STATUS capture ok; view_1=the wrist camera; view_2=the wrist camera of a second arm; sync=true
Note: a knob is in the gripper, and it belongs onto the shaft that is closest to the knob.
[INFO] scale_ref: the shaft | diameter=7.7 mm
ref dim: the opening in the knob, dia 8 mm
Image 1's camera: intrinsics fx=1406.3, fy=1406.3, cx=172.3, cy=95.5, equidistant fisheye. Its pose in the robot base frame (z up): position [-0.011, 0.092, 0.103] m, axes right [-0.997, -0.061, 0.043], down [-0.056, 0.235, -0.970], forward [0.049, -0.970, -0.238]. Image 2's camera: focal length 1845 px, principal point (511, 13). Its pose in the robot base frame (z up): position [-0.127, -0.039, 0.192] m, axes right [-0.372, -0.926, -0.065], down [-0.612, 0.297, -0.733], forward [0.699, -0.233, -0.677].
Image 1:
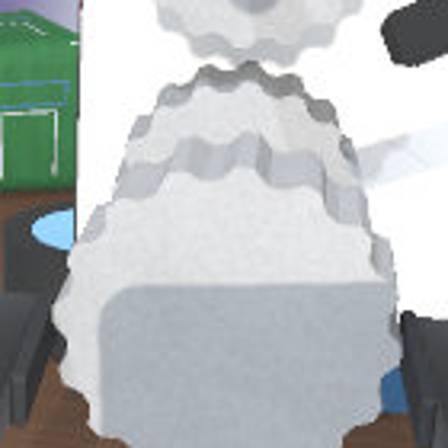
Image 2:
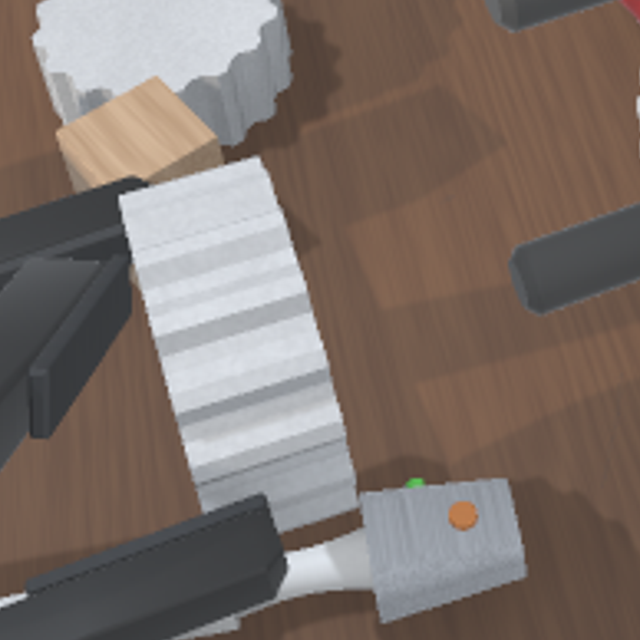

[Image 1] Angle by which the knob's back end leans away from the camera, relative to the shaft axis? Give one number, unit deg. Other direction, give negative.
-1
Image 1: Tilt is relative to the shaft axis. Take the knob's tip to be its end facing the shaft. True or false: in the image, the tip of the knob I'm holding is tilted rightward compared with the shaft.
True
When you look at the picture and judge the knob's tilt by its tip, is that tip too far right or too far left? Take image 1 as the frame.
The tip is too far right.
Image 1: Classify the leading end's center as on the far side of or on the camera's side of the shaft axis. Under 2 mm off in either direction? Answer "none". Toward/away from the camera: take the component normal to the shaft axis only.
camera's side
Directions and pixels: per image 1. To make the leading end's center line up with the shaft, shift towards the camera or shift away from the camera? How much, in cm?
away, 0.47 cm
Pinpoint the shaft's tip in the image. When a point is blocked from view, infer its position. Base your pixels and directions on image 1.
(234, 257)
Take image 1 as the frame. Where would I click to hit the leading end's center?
(234, 287)
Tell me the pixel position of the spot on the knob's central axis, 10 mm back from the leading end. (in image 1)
(228, 321)
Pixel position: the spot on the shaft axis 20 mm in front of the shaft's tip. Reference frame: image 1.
(231, 318)
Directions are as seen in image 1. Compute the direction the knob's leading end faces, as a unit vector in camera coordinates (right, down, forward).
[0.10, -0.22, 0.97]
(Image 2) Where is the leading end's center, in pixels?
(306, 330)
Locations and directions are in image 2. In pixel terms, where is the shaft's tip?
(518, 284)
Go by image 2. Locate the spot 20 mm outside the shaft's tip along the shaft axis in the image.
(335, 349)
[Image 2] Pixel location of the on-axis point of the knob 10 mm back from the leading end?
(207, 360)
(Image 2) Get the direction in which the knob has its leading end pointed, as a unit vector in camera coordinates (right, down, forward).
[0.94, -0.26, 0.21]
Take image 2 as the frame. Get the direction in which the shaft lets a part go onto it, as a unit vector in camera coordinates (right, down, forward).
[0.93, -0.30, 0.23]
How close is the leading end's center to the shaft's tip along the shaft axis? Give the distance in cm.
2.25 cm
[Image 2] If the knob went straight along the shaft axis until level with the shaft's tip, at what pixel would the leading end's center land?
(515, 256)
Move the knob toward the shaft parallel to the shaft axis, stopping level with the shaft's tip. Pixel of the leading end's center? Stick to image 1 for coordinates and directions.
(238, 222)
